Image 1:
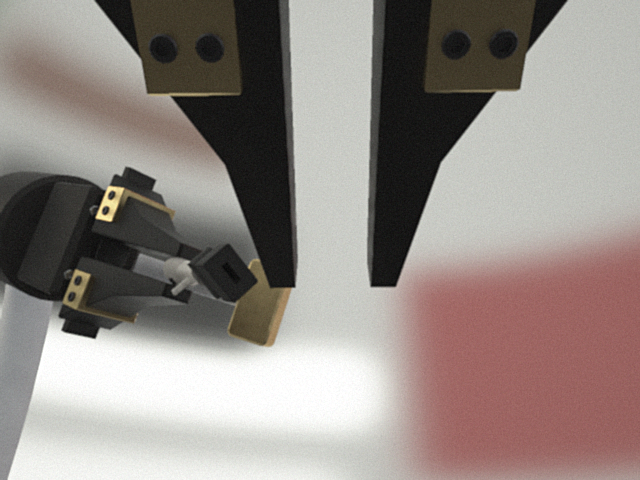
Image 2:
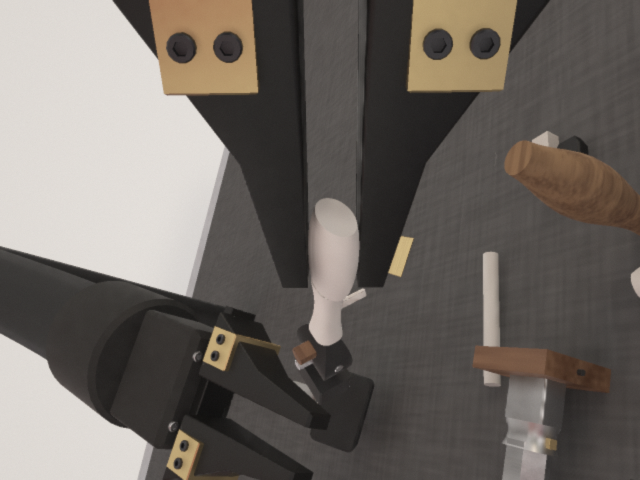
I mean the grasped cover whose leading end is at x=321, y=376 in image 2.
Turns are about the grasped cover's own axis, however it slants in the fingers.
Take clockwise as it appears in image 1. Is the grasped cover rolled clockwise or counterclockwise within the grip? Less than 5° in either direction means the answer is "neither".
clockwise

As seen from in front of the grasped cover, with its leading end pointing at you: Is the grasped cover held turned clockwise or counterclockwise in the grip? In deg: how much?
clockwise, 31°

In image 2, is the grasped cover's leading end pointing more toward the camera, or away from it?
away
